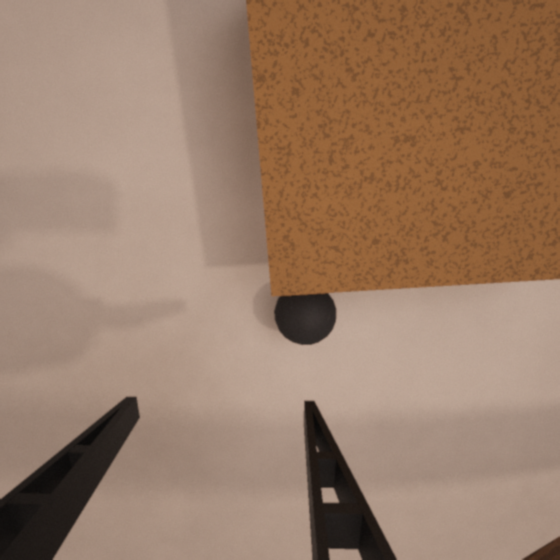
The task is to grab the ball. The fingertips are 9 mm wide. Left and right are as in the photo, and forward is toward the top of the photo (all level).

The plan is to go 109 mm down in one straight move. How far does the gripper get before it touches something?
About 90 mm
